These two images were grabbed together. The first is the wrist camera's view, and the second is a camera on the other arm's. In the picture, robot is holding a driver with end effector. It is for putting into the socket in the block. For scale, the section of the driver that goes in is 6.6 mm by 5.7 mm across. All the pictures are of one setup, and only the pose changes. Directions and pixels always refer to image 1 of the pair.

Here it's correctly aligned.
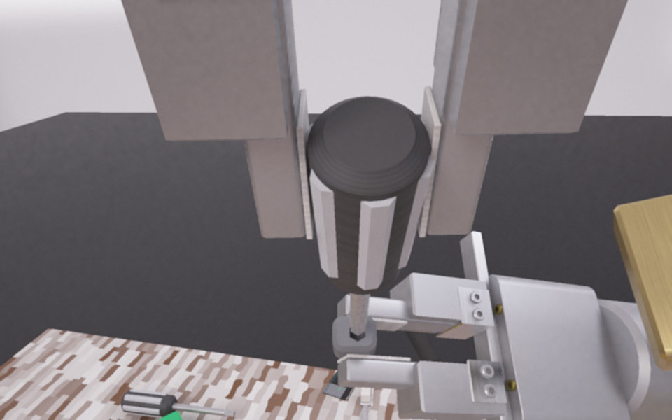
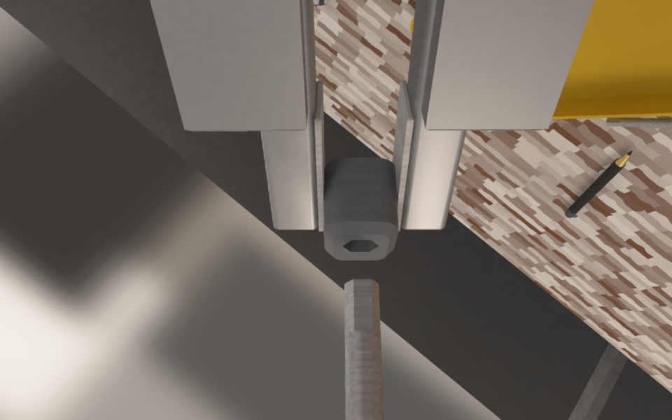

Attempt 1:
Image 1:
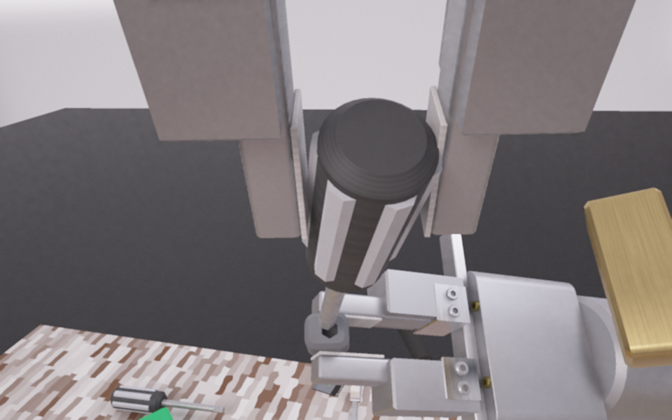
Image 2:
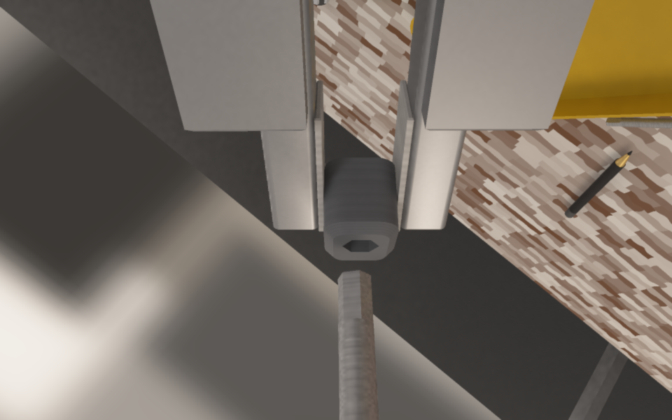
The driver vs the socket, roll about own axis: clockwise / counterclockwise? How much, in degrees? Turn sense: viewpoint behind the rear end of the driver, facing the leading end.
14° counterclockwise

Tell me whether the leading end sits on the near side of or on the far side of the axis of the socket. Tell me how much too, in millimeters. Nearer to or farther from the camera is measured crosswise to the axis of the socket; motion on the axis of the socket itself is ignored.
1.5 mm to the far side

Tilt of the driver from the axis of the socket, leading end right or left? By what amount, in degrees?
7° left

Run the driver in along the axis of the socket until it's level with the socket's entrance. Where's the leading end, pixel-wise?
(326, 326)

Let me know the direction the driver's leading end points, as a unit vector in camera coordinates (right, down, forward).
[-0.10, 0.46, 0.88]

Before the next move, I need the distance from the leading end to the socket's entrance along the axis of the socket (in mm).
5.8

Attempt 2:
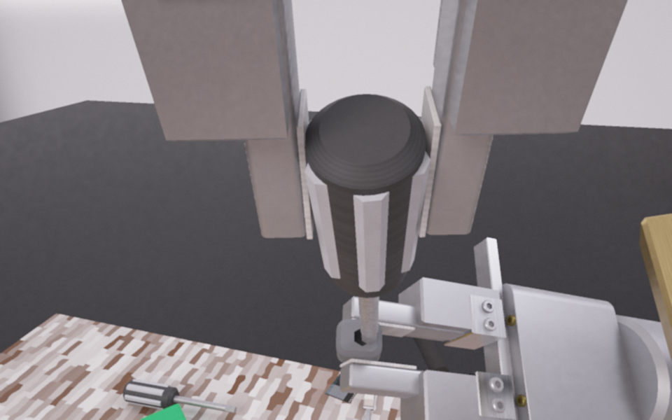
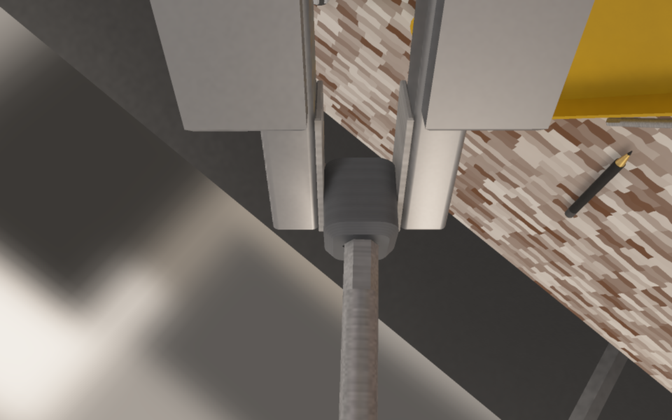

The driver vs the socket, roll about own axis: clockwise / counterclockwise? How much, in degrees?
1° clockwise

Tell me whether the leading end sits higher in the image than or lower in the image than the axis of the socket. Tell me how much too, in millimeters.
0.2 mm lower

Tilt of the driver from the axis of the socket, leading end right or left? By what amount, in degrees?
2° right

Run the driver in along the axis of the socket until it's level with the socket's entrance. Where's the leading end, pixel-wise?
(369, 337)

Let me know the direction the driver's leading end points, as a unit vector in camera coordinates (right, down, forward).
[0.07, 0.52, 0.85]

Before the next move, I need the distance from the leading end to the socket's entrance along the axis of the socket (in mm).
0.3

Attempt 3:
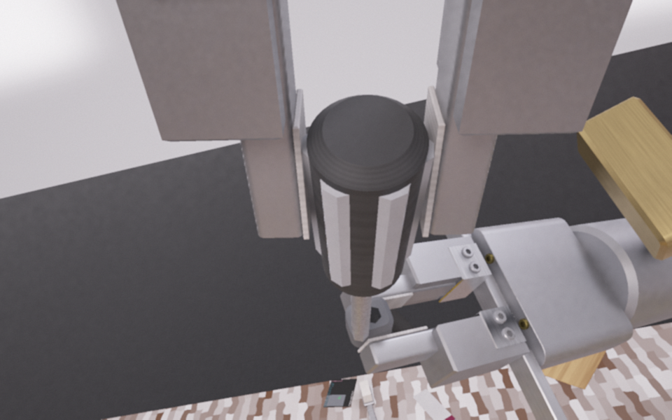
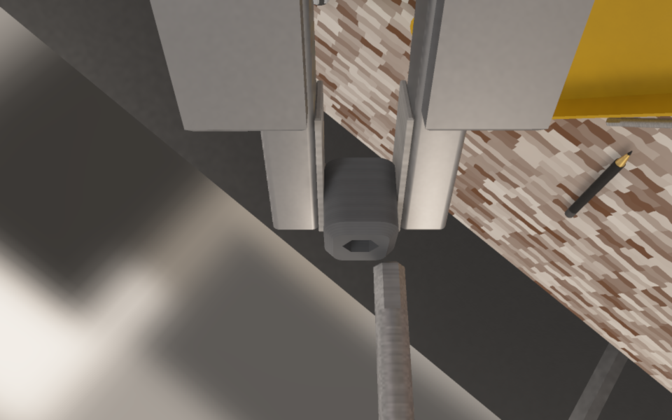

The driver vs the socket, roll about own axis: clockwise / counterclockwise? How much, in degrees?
0°

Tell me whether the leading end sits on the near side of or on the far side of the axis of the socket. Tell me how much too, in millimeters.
8.7 mm to the near side

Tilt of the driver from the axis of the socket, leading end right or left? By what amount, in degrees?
0°

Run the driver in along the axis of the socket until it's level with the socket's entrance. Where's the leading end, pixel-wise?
(360, 335)

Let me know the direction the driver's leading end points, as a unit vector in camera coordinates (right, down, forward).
[0.03, 0.51, 0.86]

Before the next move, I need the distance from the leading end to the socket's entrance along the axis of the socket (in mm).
1.5

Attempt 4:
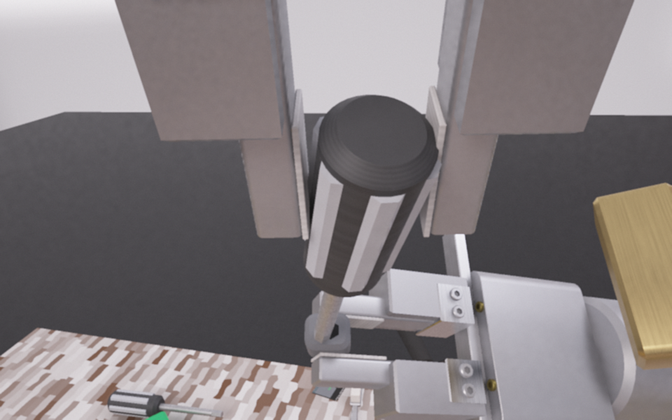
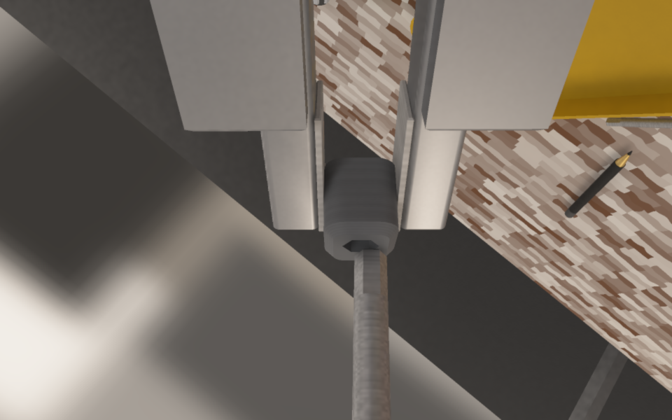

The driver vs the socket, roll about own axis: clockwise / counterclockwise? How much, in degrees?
0°

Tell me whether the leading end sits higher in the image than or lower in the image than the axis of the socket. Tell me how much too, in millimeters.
2.2 mm lower

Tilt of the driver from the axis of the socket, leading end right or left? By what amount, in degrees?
8° left

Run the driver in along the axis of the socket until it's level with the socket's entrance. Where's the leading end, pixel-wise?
(321, 335)

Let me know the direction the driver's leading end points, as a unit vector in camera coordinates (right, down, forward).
[-0.11, 0.51, 0.85]

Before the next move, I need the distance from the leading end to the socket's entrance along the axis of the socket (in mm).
0.5

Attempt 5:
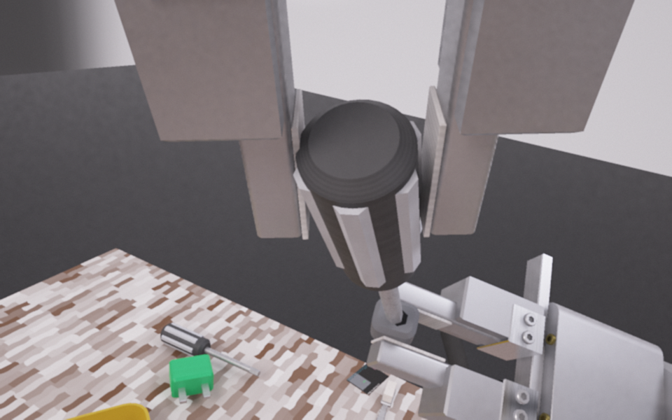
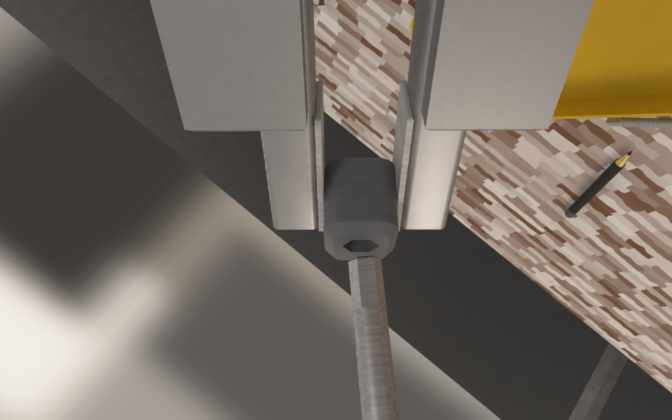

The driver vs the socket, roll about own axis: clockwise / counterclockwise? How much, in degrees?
1° counterclockwise

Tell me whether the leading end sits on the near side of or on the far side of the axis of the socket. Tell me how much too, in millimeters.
0.9 mm to the near side

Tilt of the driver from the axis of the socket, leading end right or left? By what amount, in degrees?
7° right

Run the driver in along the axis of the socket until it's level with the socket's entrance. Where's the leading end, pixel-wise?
(394, 318)

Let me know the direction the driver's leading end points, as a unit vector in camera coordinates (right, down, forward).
[0.16, 0.44, 0.88]

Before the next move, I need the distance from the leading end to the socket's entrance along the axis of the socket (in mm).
2.1
